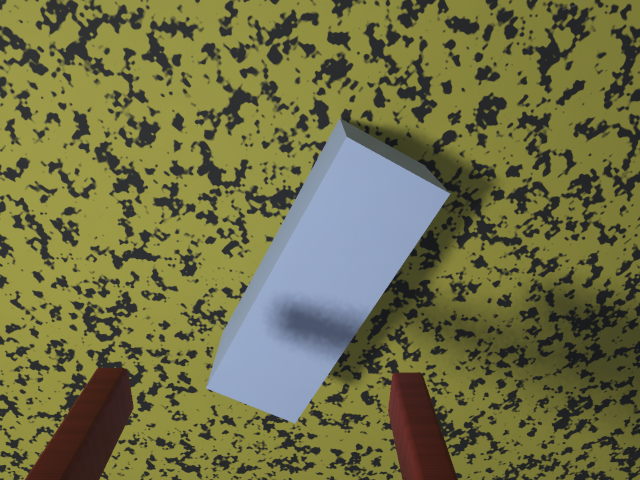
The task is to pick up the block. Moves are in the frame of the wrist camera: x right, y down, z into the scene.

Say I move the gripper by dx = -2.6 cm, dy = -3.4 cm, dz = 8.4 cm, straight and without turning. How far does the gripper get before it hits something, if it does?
About 5.6 cm
